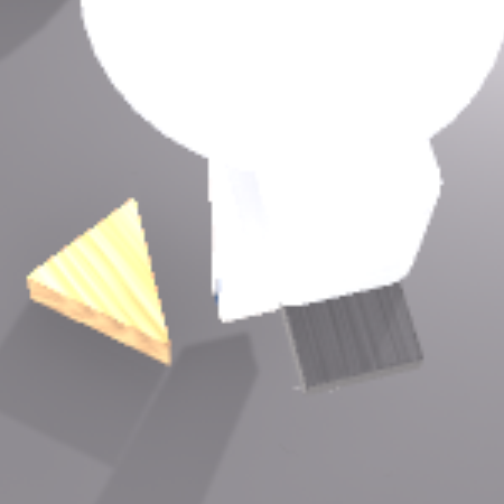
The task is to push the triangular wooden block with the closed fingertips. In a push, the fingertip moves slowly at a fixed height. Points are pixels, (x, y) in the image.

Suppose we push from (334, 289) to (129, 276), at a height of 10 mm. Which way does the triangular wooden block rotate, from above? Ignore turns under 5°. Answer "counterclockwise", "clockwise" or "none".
none
